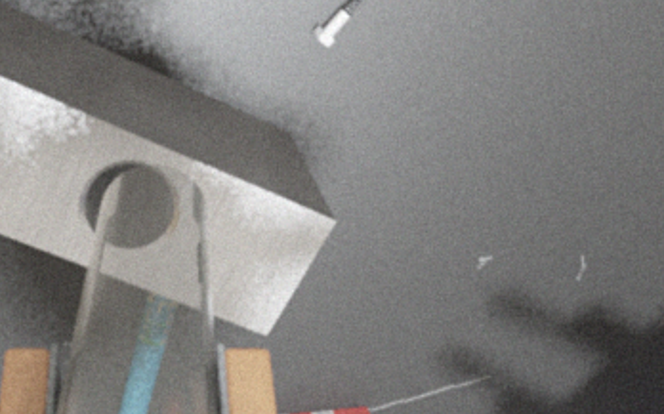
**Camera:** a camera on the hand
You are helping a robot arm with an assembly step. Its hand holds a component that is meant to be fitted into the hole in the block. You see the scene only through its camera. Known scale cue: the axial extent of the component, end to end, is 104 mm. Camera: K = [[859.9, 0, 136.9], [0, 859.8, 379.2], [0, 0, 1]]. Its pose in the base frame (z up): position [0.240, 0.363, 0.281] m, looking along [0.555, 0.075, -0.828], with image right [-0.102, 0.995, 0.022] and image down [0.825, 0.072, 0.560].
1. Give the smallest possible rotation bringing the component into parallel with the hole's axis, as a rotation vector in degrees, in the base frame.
[-4, -1, 0]

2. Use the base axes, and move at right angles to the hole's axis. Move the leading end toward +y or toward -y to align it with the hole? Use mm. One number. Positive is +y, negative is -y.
-3.1

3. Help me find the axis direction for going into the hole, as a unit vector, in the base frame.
[0.00, 0.00, -1.00]

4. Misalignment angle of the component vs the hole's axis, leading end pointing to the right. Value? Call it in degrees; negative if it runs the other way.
+4

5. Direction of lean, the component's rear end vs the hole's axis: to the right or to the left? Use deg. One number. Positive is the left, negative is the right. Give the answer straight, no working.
+4

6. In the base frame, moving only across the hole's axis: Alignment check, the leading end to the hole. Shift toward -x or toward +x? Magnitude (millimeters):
15.9 mm +x

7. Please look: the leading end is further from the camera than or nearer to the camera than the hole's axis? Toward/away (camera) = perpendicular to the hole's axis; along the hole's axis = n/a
nearer

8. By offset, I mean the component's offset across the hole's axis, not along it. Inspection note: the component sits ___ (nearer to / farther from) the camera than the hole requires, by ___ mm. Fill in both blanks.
Nearer to, 15.2 mm

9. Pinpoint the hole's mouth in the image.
[129, 210]

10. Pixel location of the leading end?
[154, 214]

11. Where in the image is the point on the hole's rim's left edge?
[84, 213]

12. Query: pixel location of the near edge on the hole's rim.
[126, 166]

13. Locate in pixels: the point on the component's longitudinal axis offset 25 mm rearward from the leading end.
[149, 268]

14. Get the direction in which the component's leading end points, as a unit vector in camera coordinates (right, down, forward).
[0.05, -0.56, 0.83]

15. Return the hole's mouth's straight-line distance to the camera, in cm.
22.7 cm

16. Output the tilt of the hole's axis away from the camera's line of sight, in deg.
23

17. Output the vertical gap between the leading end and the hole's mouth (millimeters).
39.1

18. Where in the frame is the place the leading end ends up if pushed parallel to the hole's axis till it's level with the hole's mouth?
[148, 151]

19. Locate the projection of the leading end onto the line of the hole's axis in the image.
[132, 280]

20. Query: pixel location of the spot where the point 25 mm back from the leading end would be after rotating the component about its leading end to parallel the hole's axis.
[159, 267]
